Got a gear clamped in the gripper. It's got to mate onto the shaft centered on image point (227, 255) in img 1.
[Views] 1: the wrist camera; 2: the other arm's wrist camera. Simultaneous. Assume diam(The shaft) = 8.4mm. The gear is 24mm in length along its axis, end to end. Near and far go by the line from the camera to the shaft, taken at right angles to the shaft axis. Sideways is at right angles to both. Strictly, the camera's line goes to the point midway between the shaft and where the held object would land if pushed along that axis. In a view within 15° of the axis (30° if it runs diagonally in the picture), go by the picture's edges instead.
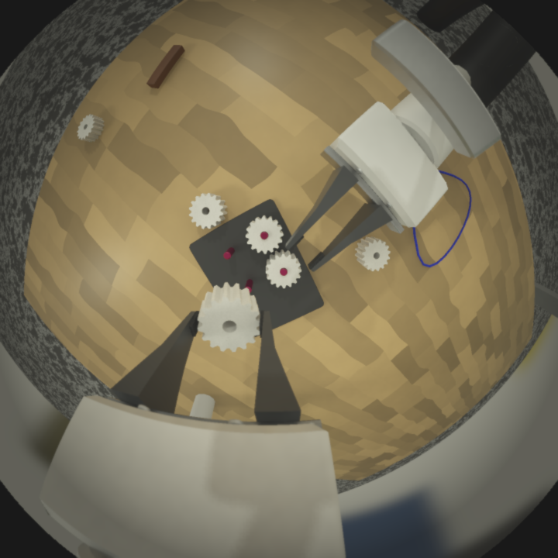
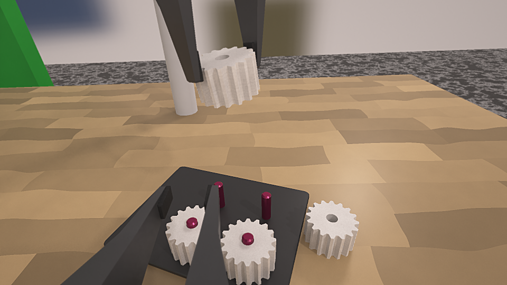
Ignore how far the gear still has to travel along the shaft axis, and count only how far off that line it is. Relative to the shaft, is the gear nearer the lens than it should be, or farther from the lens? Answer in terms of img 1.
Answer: Farther
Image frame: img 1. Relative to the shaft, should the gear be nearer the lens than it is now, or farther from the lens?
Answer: Nearer
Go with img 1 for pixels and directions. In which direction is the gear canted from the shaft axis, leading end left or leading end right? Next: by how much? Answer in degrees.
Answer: 8° left
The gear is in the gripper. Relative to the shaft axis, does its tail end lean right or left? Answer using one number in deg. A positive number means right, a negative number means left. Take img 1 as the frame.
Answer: 8
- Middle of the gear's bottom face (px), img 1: (229, 308)
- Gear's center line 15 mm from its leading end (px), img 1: (229, 319)
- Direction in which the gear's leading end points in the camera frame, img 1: [-0.20, -0.33, 0.92]
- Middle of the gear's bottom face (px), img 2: (229, 93)
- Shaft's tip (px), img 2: (266, 194)
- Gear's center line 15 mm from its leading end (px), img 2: (225, 71)
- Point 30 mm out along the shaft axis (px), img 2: (266, 165)
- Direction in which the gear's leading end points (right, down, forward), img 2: [0.16, 0.78, 0.60]
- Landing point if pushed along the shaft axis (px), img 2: (237, 194)
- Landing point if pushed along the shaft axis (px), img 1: (243, 270)
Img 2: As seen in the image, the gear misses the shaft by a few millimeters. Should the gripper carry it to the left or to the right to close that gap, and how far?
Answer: To the right, 24.5 mm
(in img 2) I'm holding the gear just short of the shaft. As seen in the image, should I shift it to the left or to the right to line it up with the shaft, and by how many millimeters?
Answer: To the right, 24.5 mm
